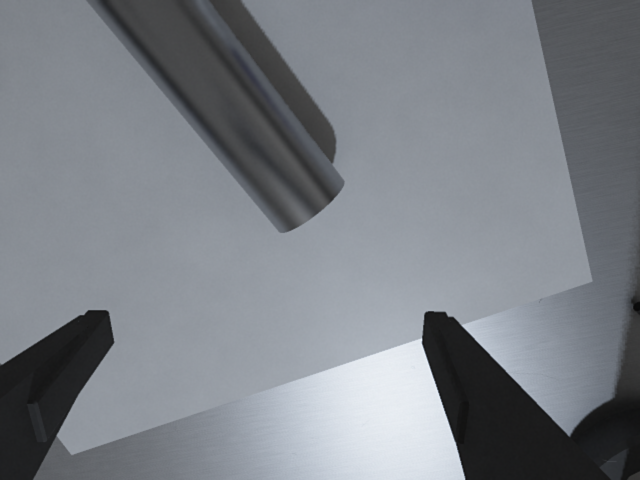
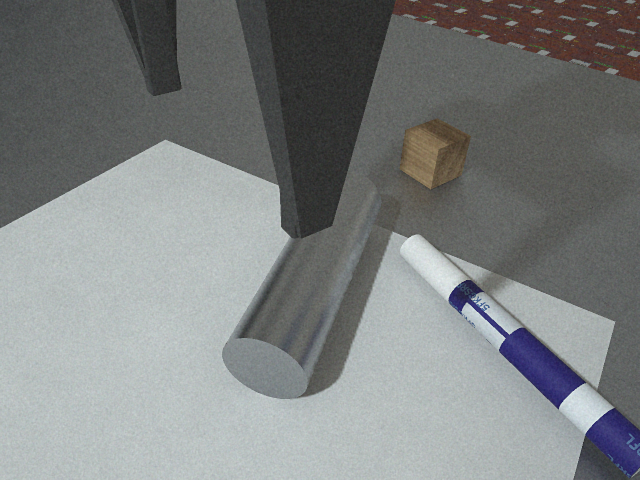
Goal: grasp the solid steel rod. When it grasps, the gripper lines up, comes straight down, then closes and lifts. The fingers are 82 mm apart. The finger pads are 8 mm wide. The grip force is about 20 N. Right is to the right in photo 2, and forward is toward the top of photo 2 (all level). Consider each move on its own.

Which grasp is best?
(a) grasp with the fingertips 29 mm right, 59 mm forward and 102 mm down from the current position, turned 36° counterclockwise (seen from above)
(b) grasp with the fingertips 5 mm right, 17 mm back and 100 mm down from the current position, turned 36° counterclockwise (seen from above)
(a)

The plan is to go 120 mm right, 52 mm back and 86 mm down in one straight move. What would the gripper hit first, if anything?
Nothing

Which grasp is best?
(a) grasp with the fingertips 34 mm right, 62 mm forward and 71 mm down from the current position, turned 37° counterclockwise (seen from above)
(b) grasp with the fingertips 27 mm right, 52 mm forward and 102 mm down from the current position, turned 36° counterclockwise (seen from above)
(b)
